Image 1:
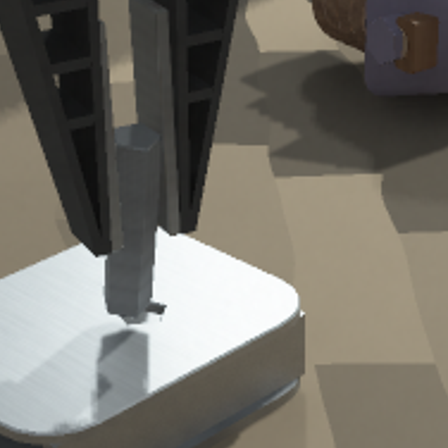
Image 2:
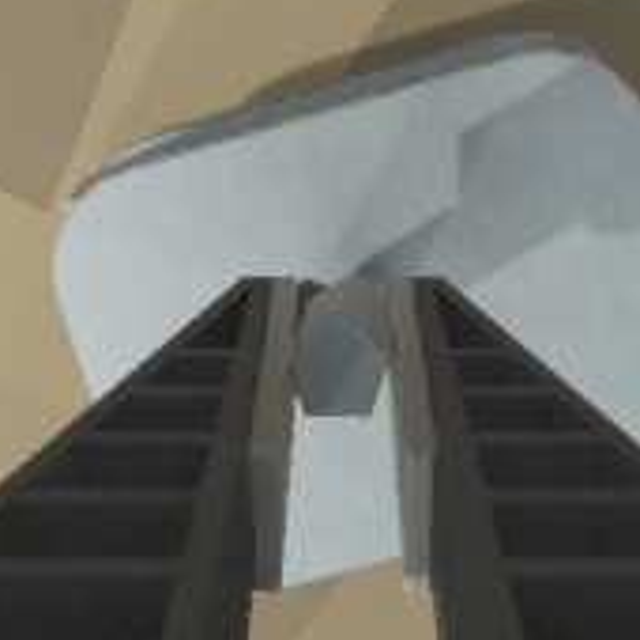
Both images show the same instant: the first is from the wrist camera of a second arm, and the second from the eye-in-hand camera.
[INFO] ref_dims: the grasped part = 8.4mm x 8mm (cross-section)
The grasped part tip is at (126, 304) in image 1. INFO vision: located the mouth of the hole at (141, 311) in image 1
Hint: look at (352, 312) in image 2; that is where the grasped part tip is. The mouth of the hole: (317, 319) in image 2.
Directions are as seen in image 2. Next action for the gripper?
Swing the grasped part's back end 2° right and 10° farther from the camera, pivoting on its leading end. Turn it 16° counterclockwise, as seen from its back end. Shift the grasped part 3 mm left and 2 mm farther from the camera. Then guide it straight in.

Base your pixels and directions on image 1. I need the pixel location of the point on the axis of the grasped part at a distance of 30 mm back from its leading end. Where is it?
(134, 155)

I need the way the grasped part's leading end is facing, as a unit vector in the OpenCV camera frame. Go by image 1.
[-0.10, 0.74, 0.67]

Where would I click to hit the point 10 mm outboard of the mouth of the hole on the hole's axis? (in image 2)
(315, 352)

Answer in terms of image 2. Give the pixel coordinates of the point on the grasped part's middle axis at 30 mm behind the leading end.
(339, 364)

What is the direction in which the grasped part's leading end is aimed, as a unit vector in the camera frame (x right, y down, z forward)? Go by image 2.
[0.04, -0.01, 1.00]

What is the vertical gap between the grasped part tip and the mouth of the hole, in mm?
3 mm

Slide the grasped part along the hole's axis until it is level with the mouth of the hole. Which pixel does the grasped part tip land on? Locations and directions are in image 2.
(352, 302)

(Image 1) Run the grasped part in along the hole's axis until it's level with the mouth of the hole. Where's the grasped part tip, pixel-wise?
(127, 321)

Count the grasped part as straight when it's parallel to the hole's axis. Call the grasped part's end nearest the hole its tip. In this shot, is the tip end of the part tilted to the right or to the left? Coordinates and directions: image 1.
It's tilted to the left.
